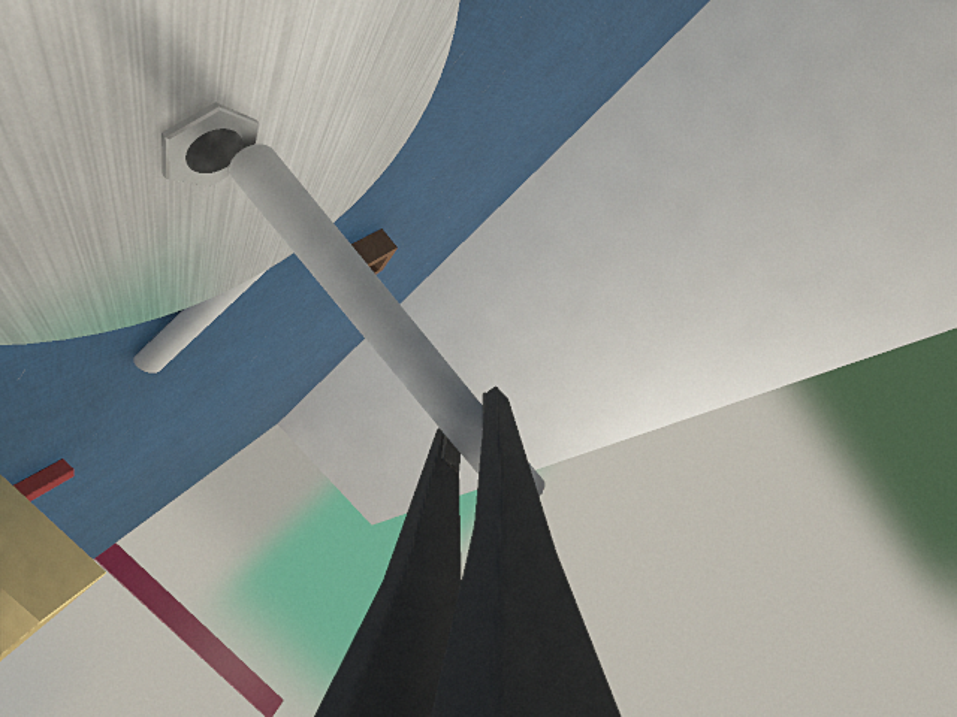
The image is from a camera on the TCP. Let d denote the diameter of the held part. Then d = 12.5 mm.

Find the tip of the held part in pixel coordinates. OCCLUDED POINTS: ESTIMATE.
(253, 164)
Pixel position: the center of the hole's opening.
(215, 152)
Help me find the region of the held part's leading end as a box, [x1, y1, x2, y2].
[229, 144, 275, 182]
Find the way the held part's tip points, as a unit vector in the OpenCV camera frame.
[-0.63, -0.78, -0.06]
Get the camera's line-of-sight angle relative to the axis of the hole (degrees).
58°
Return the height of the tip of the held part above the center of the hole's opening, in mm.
2 mm
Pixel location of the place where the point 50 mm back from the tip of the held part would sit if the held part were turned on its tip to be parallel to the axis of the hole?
(383, 318)
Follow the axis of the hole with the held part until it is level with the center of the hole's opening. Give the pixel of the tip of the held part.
(248, 158)
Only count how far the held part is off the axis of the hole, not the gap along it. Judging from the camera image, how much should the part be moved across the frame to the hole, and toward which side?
5 mm toward the left
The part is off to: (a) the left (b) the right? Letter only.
b
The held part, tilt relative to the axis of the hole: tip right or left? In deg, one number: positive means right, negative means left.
1
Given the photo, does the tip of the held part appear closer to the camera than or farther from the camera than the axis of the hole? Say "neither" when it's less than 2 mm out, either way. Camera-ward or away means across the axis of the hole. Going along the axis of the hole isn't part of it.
farther
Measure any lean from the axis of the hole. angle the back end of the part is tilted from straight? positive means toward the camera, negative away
+4°
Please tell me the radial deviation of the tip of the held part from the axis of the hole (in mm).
10 mm
